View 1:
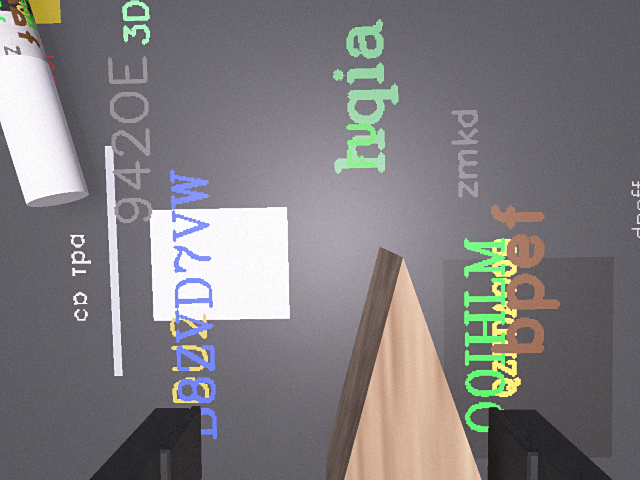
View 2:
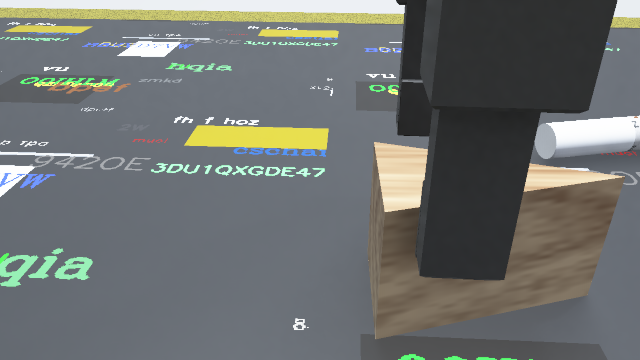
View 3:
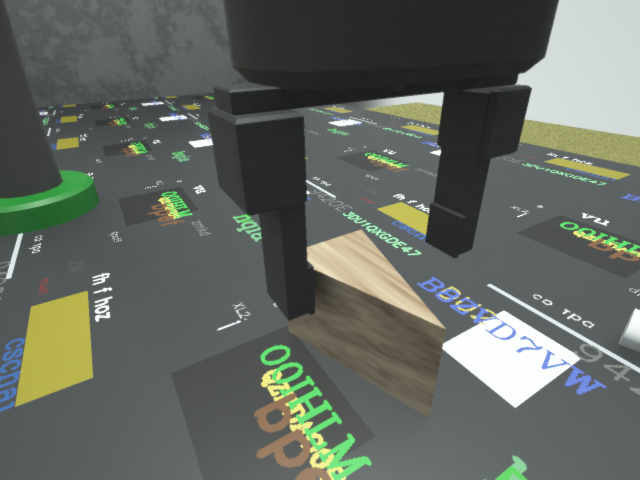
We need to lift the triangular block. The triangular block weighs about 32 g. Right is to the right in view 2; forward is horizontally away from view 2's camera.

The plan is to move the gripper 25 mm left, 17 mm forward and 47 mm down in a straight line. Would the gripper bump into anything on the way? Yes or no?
Yes
